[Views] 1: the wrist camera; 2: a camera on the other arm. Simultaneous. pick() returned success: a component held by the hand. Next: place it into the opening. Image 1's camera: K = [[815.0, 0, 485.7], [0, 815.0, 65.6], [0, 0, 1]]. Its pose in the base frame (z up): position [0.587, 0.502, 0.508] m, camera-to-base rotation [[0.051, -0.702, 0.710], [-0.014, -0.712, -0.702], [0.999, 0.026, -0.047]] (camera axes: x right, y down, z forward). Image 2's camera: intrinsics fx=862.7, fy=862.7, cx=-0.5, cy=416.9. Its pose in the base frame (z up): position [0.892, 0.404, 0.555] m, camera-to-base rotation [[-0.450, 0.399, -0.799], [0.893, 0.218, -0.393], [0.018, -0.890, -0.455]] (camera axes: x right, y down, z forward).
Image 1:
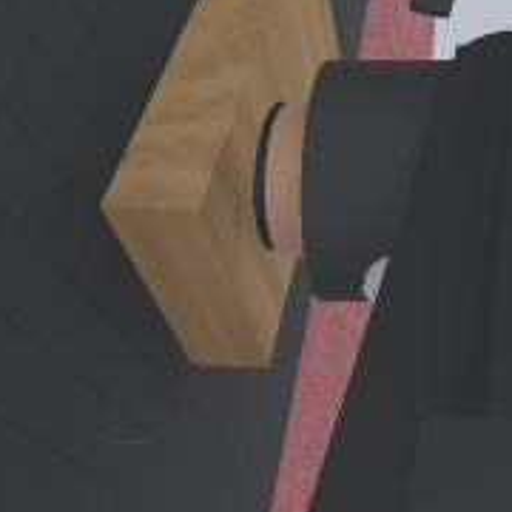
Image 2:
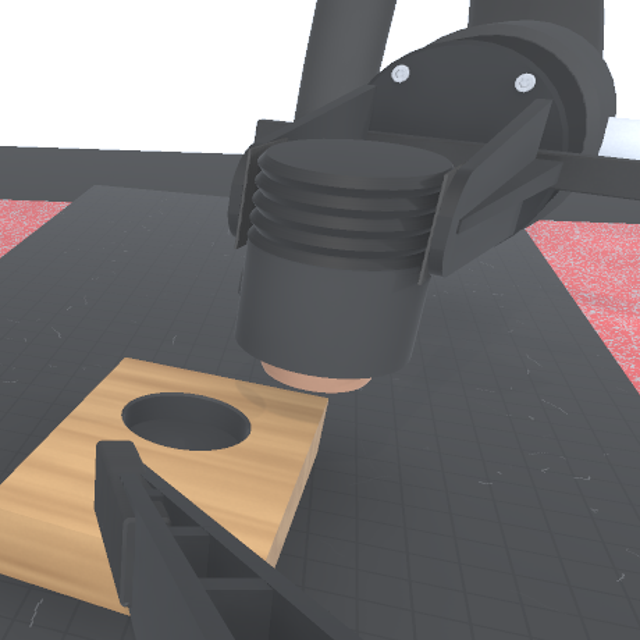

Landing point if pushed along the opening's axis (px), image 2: (307, 409)
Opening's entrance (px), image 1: (278, 174)
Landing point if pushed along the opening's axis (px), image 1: (221, 176)
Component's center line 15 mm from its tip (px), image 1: (369, 178)
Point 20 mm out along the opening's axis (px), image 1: (368, 177)
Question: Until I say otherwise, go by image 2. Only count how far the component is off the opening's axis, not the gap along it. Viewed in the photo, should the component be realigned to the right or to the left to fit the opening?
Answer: Left
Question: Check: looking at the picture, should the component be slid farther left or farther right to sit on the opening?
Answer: Farther left
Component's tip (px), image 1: (285, 178)
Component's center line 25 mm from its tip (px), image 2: (333, 276)
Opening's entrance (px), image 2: (185, 419)
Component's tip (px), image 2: (315, 369)
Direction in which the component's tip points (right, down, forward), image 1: [-1.00, 0.00, 0.02]
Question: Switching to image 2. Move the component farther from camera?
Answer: No
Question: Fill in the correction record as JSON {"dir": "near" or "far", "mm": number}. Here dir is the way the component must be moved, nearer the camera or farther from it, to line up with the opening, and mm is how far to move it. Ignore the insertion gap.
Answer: {"dir": "near", "mm": 16.8}
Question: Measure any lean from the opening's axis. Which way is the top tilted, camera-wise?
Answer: Toward the camera.
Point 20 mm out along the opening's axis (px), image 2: (195, 346)
